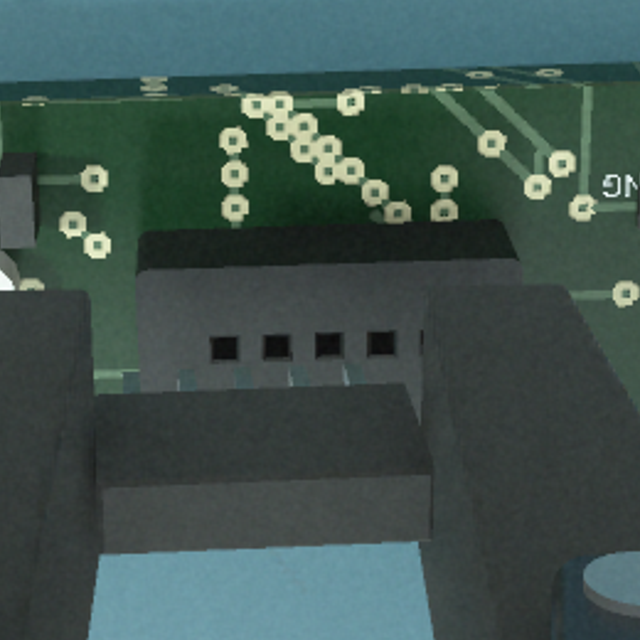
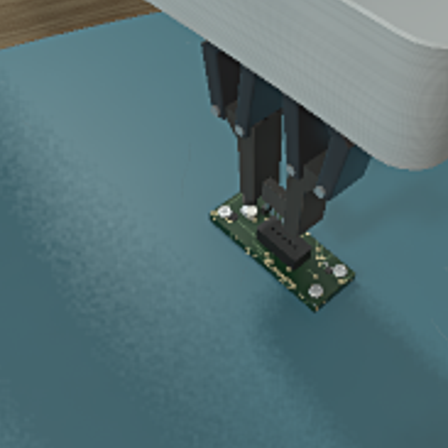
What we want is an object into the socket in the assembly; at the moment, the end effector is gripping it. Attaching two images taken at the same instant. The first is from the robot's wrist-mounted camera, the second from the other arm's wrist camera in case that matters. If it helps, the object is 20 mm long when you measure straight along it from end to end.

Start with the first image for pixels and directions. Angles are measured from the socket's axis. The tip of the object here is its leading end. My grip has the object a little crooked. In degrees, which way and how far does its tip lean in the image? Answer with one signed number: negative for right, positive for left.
3°

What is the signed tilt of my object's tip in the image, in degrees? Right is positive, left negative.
-3°

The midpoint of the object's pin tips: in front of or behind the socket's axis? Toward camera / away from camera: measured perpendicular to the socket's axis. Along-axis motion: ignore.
in front

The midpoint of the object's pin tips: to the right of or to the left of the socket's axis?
left

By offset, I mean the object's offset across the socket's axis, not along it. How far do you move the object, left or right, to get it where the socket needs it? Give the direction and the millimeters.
6 mm right
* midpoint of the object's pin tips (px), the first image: (241, 375)
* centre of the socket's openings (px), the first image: (329, 346)
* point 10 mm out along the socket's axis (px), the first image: (339, 404)
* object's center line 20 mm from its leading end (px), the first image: (267, 512)
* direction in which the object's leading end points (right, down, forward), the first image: [-0.06, -0.39, 0.92]
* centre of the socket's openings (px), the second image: (284, 237)
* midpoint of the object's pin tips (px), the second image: (277, 218)
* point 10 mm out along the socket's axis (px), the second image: (285, 224)
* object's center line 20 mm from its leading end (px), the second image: (281, 191)
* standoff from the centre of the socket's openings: 8 mm
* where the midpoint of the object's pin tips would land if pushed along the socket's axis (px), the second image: (276, 228)
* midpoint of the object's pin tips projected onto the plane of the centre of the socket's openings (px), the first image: (238, 332)

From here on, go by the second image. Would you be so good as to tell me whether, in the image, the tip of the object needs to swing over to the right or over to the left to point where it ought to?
It needs to swing 2° over to the right.
